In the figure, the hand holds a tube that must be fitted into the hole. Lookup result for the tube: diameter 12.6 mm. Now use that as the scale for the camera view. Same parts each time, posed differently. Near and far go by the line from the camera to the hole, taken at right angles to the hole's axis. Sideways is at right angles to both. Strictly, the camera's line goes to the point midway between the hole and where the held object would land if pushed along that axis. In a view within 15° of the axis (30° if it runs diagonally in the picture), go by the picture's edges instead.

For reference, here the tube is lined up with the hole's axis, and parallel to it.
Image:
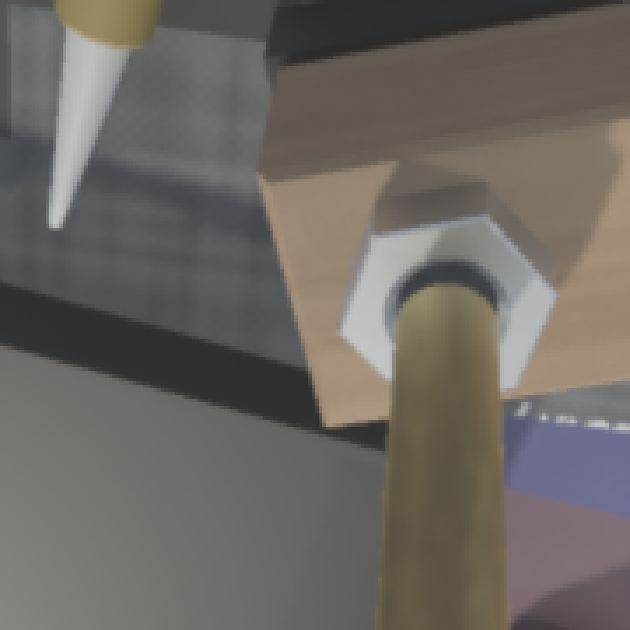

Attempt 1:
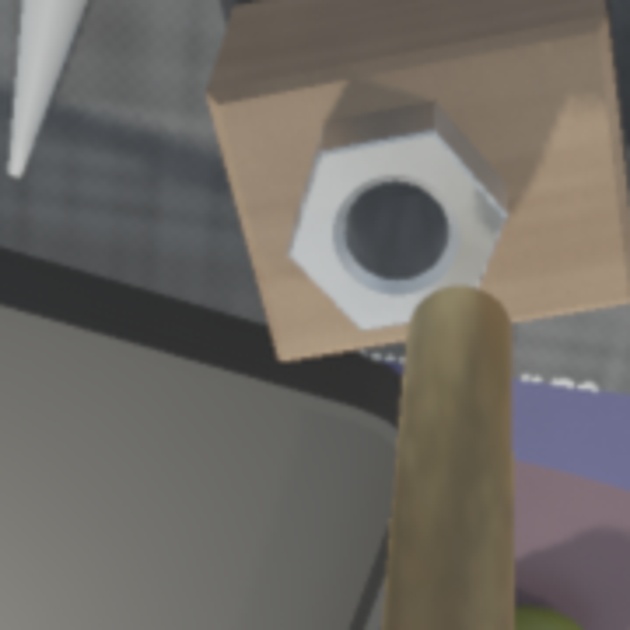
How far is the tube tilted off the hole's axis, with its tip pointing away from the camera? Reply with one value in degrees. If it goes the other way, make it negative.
-2

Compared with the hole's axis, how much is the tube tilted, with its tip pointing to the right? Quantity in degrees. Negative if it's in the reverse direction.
1

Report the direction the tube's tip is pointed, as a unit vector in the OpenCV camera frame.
[0.05, -0.67, 0.74]

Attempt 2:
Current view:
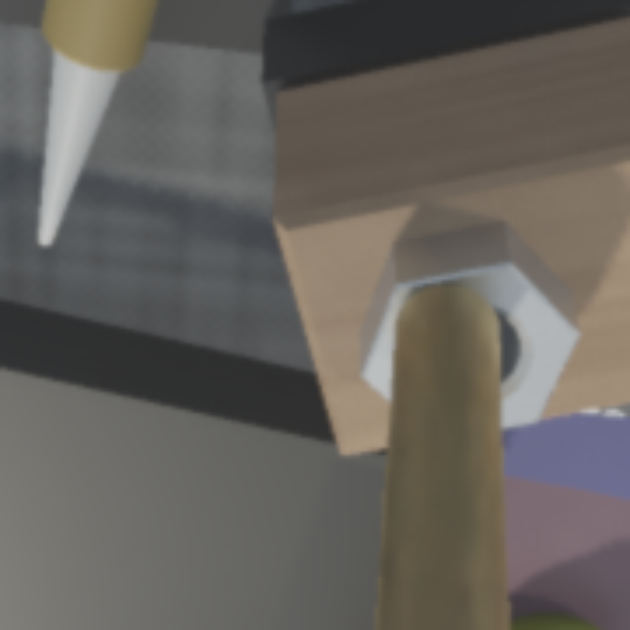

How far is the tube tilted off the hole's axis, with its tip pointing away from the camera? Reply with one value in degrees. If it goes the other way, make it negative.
5

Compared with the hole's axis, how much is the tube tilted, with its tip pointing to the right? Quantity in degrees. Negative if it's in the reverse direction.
3

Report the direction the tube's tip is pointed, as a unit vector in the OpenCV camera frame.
[0.03, -0.67, 0.74]

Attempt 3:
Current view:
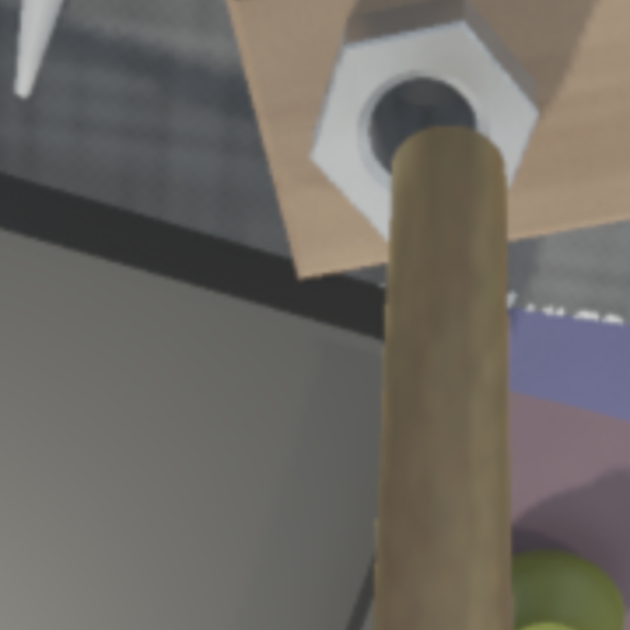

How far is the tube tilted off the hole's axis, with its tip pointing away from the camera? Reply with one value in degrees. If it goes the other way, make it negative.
-18

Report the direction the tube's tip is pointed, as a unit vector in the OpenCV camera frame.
[0.03, -0.85, 0.52]

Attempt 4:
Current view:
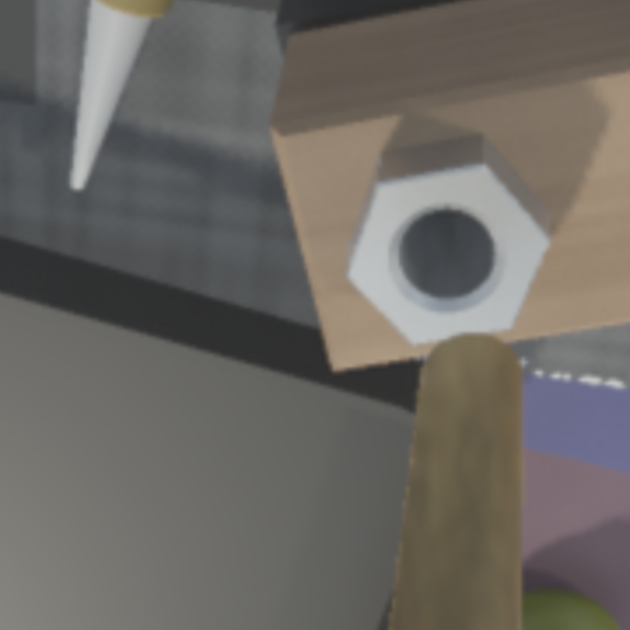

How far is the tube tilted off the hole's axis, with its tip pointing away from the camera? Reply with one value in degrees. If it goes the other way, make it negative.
5

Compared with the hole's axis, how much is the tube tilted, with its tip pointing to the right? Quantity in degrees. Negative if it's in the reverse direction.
2

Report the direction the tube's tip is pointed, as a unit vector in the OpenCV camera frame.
[0.07, -0.60, 0.80]

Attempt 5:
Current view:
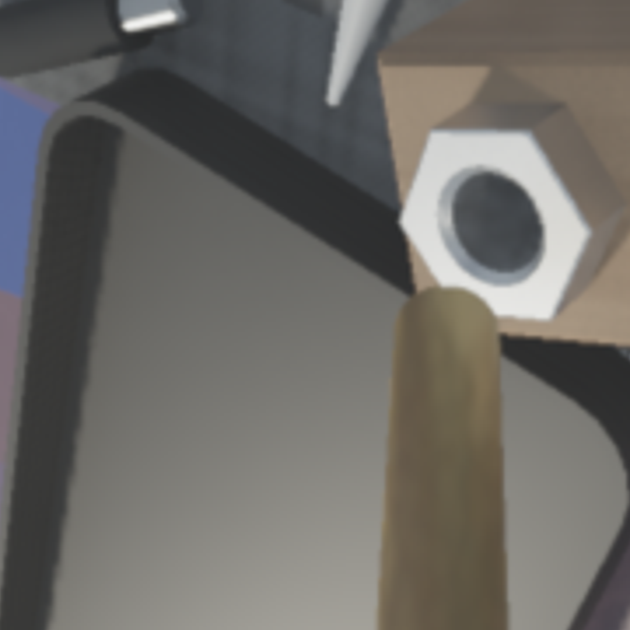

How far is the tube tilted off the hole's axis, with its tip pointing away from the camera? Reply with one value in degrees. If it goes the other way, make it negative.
22

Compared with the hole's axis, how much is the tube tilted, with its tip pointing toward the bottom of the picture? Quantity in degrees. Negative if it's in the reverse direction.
-22

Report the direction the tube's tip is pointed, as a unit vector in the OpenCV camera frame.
[0.03, -0.67, 0.74]
